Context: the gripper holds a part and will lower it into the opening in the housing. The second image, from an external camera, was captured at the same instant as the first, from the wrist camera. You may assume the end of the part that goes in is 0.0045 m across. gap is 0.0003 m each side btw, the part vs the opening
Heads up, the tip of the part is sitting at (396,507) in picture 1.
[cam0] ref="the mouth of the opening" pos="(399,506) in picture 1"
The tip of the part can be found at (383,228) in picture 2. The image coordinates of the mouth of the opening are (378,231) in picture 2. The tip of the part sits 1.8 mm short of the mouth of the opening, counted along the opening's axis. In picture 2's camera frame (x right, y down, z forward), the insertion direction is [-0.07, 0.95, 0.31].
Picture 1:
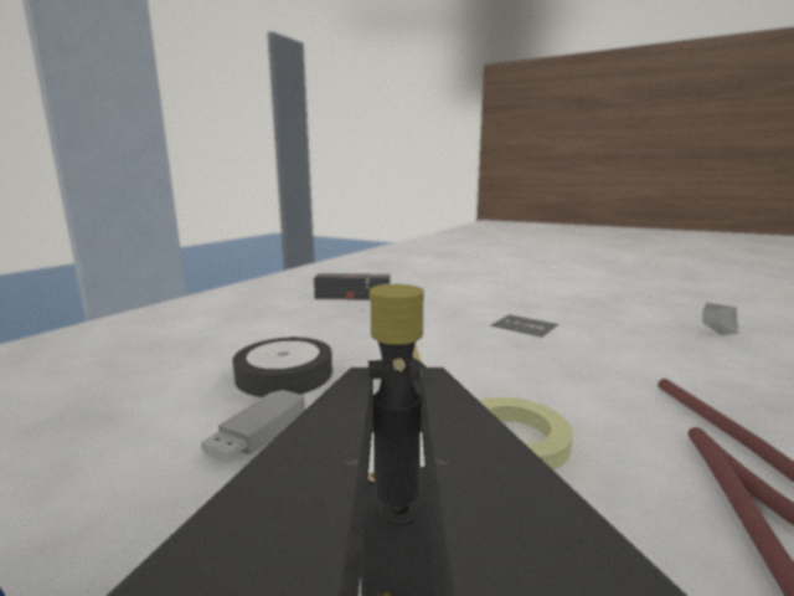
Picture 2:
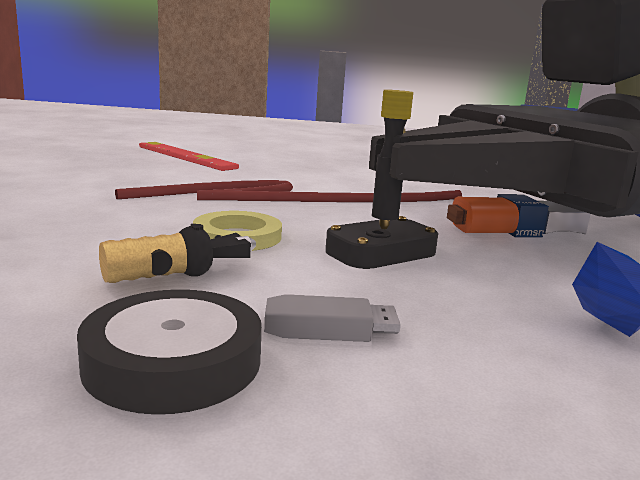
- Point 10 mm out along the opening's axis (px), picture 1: (400,475)
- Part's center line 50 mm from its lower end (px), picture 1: (396,332)
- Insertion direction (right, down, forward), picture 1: [0.00, 0.96, 0.27]
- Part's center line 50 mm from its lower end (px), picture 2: (395,116)
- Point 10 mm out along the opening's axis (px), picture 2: (380,210)
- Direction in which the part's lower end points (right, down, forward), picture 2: [-0.07, 0.95, 0.31]
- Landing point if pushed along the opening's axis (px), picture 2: (383,232)
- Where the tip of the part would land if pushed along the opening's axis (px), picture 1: (396,513)
